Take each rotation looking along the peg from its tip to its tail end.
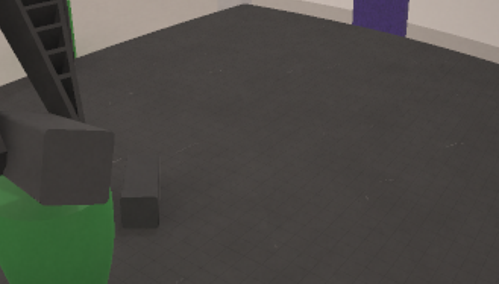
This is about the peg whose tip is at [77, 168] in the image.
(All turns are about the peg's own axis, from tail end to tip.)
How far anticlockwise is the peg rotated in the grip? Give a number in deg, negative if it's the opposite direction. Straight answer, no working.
-18

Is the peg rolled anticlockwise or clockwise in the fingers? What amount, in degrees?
18° clockwise

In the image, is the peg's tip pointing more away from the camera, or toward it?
toward
